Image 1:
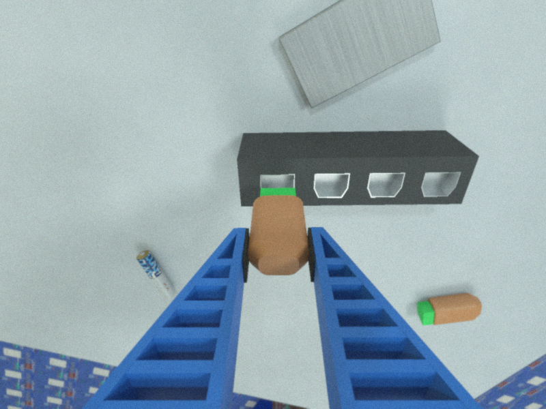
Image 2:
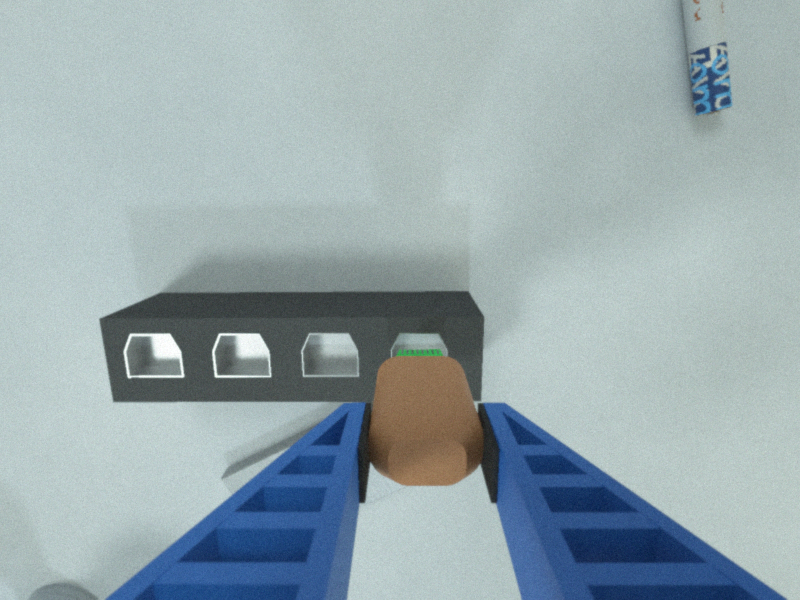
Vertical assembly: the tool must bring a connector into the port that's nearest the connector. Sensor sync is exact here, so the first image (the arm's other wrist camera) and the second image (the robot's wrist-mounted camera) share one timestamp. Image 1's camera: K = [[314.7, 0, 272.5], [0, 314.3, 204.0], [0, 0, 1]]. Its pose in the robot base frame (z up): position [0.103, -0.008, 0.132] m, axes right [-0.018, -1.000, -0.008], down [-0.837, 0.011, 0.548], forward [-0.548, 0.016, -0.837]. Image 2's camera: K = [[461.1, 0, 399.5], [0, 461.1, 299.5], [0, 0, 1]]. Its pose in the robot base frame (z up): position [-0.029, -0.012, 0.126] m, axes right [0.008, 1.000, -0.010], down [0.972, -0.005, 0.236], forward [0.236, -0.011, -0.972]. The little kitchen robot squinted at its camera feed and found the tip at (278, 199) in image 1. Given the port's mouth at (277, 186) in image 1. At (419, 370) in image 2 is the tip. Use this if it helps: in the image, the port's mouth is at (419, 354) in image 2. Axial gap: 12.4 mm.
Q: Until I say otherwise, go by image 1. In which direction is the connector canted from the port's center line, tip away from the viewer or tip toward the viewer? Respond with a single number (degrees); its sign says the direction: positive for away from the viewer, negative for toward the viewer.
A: 0
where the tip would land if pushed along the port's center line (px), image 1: (277, 186)
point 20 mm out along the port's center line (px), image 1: (277, 208)
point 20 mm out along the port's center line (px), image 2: (421, 381)
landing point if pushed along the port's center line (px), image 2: (418, 355)
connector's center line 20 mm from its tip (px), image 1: (278, 223)

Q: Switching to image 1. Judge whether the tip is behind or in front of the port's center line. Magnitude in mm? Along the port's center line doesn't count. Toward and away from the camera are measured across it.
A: 0 mm

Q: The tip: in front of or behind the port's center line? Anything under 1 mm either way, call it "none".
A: none

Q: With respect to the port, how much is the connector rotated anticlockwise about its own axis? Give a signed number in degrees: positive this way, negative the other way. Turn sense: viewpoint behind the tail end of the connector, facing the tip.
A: 0

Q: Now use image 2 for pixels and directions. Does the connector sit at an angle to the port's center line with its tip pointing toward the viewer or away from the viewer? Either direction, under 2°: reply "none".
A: none
